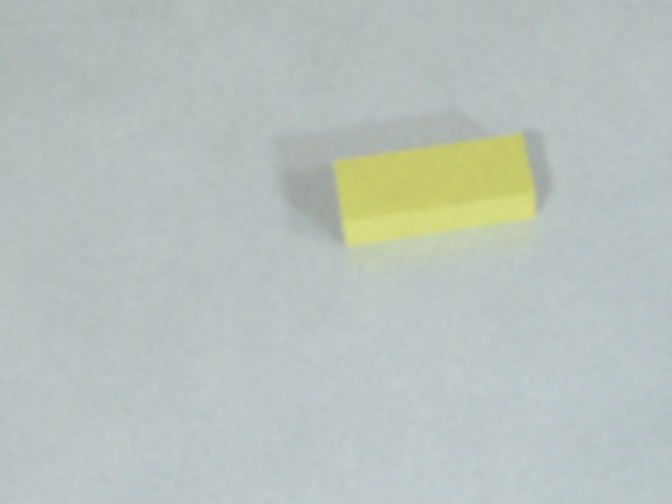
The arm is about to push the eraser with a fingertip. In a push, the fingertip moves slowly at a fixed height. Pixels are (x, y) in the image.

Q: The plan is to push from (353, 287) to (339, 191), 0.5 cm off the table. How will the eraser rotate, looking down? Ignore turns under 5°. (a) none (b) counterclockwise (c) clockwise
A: c
